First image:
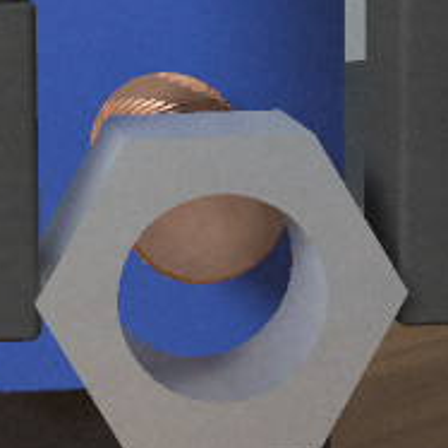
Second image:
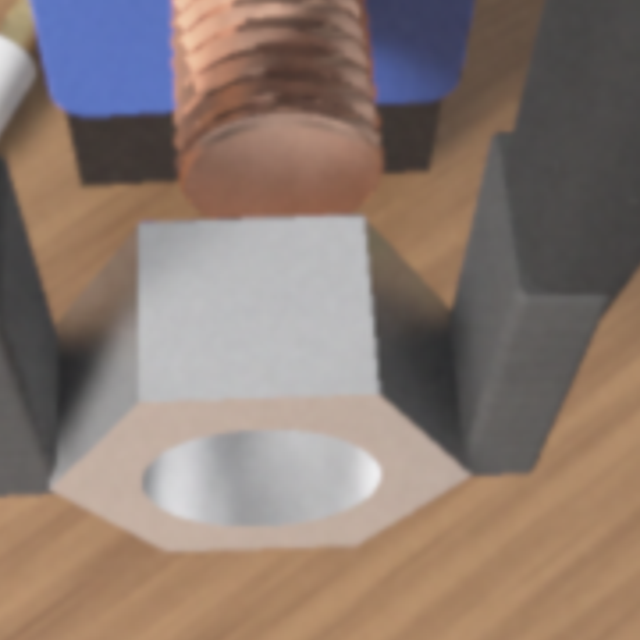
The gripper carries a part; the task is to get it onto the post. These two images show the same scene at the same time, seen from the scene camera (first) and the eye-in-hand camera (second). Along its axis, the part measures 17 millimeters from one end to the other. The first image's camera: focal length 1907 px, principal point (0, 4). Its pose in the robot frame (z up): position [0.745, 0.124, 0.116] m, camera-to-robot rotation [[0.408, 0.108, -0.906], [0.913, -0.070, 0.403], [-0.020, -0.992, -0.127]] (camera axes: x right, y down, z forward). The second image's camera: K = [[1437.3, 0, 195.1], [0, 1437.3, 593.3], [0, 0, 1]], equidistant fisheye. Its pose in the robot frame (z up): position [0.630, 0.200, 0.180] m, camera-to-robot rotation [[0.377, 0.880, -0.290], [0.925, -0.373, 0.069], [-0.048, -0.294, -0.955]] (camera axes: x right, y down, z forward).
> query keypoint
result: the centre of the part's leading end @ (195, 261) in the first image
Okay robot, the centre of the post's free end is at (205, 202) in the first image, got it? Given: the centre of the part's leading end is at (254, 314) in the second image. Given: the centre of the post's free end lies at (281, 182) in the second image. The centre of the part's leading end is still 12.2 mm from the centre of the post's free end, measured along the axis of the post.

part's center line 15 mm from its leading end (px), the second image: (259, 461)
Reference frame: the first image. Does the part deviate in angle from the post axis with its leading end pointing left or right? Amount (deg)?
right, 0.6°
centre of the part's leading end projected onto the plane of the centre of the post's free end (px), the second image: (247, 203)
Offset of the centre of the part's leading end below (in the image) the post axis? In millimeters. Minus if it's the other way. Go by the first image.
3.5
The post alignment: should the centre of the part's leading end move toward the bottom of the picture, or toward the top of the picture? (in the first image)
up
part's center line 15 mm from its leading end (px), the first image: (219, 294)
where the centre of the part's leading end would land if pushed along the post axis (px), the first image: (178, 233)
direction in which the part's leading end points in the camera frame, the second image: [-0.02, -0.94, 0.33]
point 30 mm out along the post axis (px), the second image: (300, 476)
